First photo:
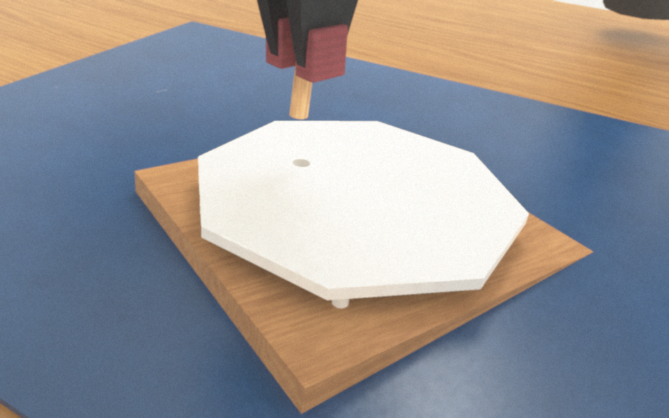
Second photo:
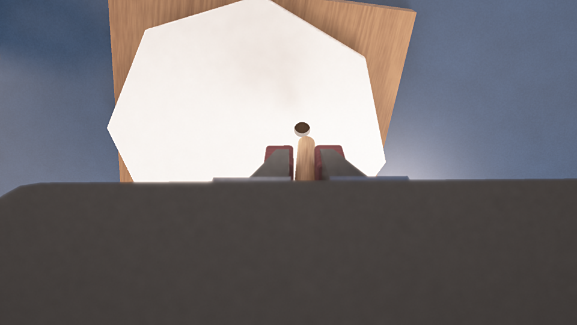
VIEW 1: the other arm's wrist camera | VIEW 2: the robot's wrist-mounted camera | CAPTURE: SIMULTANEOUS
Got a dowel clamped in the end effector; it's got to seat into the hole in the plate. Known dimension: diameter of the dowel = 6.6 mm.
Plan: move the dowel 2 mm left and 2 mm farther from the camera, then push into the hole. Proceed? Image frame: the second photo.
No. Swing the dowel's back end 3° closer to the camera, pivoting on its tip. Then make that move, and slide it straight in.
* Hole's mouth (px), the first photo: (301, 162)
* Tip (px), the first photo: (298, 115)
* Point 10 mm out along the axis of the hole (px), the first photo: (303, 138)
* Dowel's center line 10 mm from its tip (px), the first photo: (301, 88)
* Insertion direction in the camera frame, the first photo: [-0.10, 0.85, 0.52]
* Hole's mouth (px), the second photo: (302, 129)
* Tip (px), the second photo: (306, 143)
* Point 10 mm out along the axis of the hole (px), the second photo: (302, 138)
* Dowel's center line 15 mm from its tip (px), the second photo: (305, 162)
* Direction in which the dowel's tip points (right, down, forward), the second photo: [0.06, -0.48, 0.88]
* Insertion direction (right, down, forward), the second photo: [0.03, -0.44, 0.90]
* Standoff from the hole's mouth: 19 mm
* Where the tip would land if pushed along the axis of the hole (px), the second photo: (306, 125)
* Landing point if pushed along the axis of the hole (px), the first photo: (295, 162)
